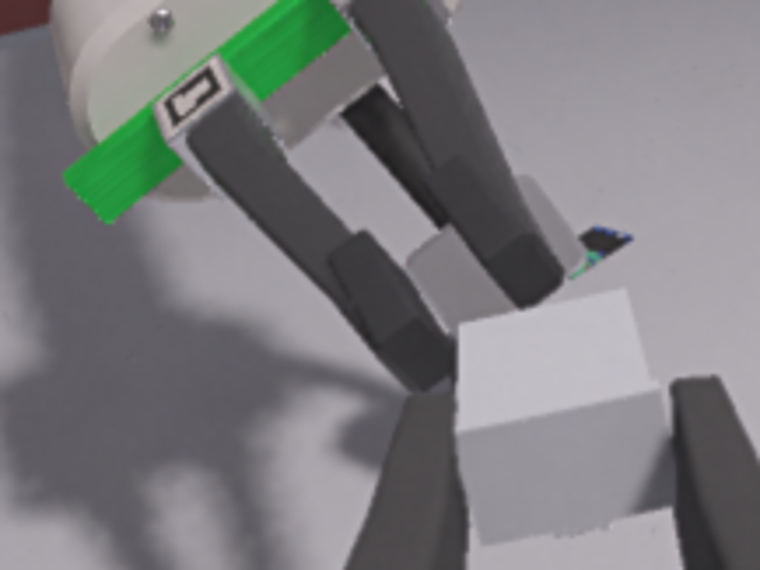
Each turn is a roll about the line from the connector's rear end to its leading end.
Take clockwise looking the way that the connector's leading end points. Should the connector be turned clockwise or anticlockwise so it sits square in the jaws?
clockwise
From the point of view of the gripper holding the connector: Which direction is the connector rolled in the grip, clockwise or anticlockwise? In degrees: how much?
anticlockwise, 9°
